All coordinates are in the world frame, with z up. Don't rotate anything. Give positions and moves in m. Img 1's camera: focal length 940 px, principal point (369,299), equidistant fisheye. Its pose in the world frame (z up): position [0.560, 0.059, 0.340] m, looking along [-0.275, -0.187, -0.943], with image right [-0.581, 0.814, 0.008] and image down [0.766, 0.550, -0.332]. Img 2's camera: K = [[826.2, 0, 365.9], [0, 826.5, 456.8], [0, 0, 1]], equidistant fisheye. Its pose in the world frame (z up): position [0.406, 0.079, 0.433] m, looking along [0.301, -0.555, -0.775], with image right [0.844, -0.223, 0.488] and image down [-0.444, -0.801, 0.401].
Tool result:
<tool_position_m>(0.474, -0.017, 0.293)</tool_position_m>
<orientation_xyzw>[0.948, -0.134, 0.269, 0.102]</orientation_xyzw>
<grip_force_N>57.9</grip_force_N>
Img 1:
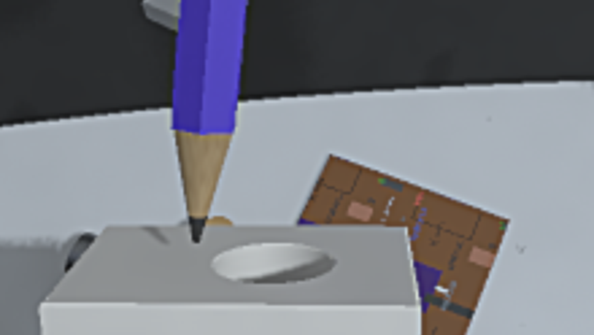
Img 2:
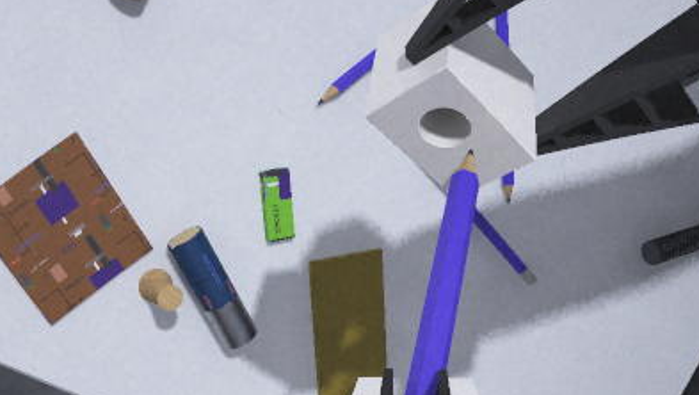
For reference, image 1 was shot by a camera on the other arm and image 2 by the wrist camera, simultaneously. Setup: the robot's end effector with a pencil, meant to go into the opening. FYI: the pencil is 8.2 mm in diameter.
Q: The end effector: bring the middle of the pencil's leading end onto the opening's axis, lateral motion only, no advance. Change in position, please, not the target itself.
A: (-0.007, 0.006, -0.002)

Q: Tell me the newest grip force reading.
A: 57.9 N
